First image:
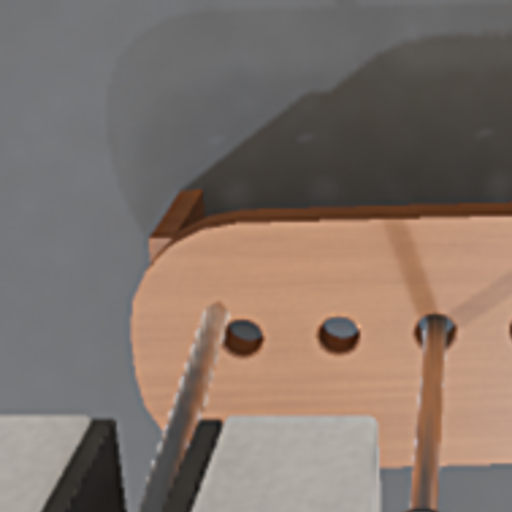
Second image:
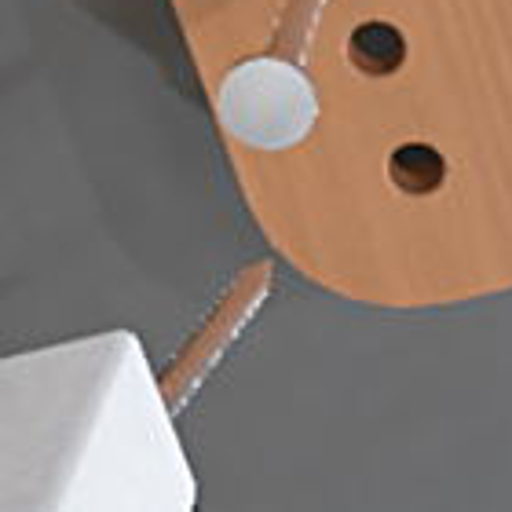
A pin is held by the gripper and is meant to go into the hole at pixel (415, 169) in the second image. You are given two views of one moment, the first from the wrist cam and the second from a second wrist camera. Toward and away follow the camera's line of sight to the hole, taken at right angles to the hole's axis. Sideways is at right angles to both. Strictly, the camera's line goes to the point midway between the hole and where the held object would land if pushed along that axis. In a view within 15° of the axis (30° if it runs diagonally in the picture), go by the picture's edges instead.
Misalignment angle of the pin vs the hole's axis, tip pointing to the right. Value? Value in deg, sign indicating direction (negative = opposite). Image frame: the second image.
+11.8
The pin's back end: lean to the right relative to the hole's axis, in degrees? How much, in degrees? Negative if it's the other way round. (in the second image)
-11.8
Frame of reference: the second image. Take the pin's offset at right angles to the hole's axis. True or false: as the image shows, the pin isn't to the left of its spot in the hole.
False
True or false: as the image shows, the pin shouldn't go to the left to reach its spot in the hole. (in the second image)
True
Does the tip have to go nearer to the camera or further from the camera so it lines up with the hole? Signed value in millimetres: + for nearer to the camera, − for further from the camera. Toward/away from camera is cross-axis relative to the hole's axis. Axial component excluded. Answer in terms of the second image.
+4.5
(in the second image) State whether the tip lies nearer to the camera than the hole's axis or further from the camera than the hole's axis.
further
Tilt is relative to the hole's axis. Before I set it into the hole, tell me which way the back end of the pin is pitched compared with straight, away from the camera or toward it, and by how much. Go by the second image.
Toward the camera by 2.5°
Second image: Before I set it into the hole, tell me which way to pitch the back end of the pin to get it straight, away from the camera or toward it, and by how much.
Away from the camera by 2.5°
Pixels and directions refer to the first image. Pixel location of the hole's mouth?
[242, 338]
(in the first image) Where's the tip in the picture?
[219, 302]
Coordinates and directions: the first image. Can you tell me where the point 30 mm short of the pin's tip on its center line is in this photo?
[180, 434]
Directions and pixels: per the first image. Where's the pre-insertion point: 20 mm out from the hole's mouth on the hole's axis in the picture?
[201, 444]
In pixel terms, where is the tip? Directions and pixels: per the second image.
[269, 261]
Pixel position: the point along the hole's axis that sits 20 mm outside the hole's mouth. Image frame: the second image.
[400, 298]
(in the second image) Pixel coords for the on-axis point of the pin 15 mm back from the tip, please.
[195, 356]
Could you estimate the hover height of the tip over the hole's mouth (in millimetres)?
11.3 mm
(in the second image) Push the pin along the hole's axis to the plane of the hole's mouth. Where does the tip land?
[289, 192]
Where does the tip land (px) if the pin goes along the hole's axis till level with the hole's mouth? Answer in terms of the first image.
[241, 253]
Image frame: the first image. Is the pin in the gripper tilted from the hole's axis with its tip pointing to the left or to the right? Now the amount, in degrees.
left, 3.2°
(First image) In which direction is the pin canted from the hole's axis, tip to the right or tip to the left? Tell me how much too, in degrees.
left, 3.2°
